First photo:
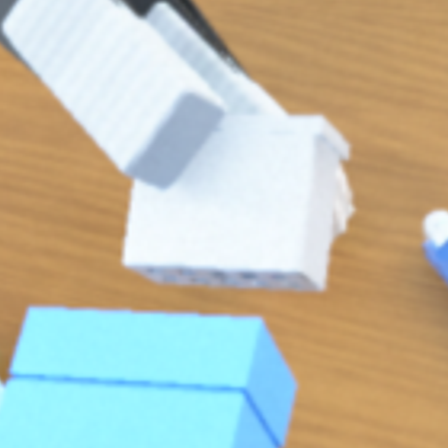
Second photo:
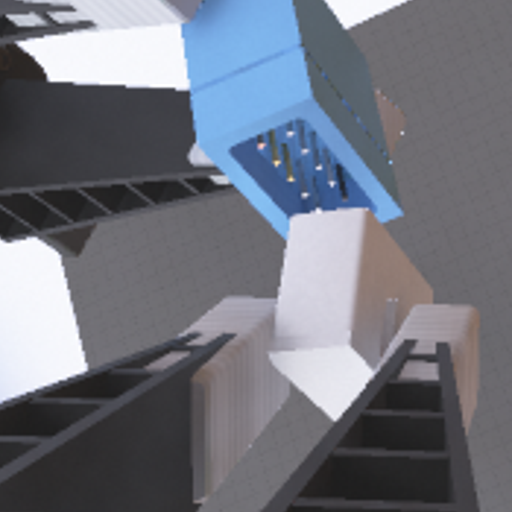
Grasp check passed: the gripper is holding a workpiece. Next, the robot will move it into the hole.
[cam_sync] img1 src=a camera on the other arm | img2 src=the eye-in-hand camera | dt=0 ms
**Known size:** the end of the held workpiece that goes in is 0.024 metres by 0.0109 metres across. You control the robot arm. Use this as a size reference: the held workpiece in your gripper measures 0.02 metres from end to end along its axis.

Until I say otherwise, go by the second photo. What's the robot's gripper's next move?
Tilt the workpiece's back end 17° to the right and 7° toward the viewer, pivoting on its leading end. Move the workpiece 6 mm to the left and 2 mm toward the viewer. Then guide it straight in.

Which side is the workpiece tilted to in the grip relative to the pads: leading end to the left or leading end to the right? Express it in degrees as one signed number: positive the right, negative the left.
0

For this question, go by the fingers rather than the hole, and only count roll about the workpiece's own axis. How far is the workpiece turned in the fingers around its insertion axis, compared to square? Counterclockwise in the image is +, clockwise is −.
16°

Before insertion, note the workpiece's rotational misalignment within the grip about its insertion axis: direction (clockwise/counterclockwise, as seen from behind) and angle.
Counterclockwise, 16°
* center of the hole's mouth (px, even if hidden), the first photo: (165, 346)
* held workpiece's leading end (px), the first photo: (224, 278)
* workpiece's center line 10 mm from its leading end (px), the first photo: (233, 202)
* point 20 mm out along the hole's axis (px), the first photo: (200, 209)
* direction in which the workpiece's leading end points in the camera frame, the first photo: [-0.11, 0.99, -0.12]
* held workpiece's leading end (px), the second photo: (365, 254)
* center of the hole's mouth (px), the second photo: (306, 181)
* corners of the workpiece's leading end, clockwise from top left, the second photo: (288, 214), (368, 204), (436, 291), (363, 299)
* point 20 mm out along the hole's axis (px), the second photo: (330, 301)
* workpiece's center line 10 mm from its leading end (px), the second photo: (356, 322)
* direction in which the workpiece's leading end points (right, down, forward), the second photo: [0.03, -0.87, 0.49]
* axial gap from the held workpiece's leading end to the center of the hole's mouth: 13 mm
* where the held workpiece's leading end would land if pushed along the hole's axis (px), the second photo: (349, 180)
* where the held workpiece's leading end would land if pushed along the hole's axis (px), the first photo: (202, 367)

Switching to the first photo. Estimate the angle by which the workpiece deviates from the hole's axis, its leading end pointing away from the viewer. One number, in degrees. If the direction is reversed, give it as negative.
17

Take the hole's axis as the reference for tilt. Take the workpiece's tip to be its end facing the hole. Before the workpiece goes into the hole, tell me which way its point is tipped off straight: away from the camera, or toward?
Away
